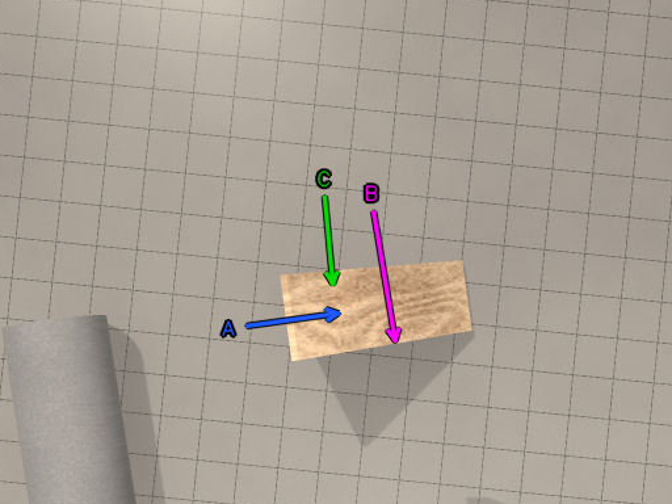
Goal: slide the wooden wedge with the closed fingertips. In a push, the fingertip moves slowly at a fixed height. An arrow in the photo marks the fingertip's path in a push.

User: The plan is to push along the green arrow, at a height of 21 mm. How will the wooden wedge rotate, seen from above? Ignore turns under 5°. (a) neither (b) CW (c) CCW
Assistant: c
